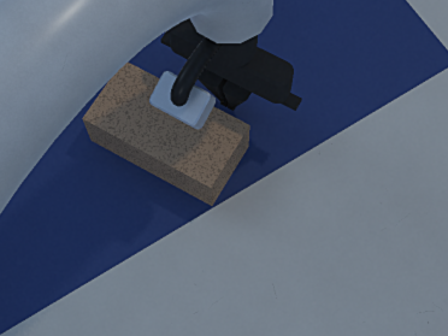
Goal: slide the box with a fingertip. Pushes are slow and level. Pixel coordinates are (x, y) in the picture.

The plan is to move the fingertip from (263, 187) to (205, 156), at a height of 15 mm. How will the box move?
It slides along with almost no turn.
